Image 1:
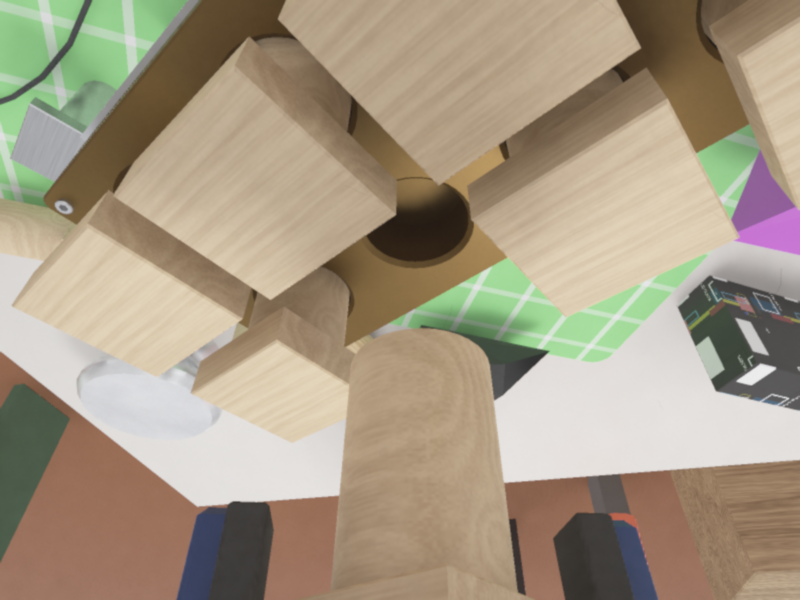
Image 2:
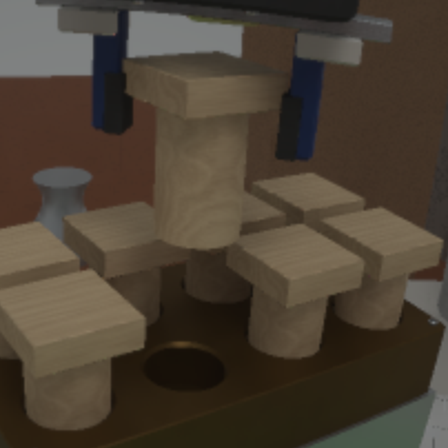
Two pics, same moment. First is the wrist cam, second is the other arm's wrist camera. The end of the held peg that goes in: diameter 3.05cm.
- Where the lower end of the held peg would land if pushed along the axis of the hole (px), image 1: (417, 216)
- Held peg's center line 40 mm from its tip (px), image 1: (422, 567)
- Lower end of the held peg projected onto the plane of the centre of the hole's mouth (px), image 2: (187, 360)
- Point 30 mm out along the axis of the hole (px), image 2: (189, 296)
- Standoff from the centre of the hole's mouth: 54.5 mm
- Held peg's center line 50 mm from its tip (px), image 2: (203, 91)
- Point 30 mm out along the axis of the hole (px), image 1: (416, 301)
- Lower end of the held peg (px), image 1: (419, 372)
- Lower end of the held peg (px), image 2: (196, 230)
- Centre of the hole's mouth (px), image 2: (184, 365)
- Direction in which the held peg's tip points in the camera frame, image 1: [0.02, -0.74, 0.68]
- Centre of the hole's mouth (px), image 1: (415, 226)
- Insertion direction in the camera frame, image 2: [0.01, 0.84, 0.54]
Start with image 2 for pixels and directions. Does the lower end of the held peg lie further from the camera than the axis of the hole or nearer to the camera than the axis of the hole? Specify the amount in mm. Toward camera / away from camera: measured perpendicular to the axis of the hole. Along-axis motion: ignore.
Further, 3.7 mm
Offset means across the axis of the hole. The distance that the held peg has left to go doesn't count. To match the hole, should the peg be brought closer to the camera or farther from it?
Closer
